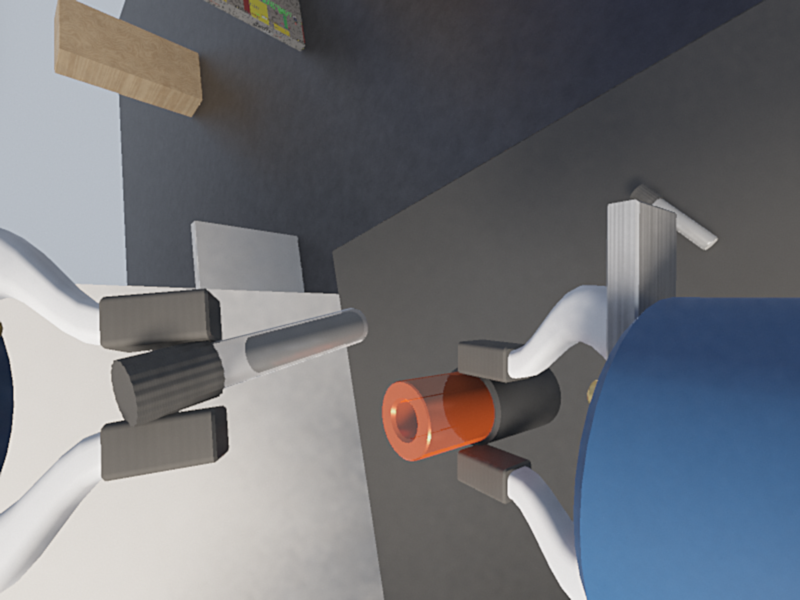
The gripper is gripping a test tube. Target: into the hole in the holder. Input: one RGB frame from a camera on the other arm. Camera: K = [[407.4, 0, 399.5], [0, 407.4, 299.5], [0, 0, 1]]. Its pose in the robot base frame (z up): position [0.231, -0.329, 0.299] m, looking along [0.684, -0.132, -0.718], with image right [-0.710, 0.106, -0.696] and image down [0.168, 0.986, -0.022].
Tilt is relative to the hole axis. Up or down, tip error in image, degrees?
Up 11.8°

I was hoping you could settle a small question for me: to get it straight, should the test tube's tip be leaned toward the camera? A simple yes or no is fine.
Yes

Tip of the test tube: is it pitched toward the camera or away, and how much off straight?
Away, 11.1°

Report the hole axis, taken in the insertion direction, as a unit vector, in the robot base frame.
[-0.16, 0.00, -0.99]

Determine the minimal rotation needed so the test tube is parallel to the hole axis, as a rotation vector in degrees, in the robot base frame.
[11, 11, -2]
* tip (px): (356, 324)
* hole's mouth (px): (403, 420)
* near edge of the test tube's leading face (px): (367, 321)
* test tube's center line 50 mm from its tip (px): (147, 386)
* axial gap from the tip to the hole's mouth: 12 mm
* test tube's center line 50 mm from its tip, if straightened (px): (128, 335)
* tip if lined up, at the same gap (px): (366, 428)
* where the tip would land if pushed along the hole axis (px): (393, 322)
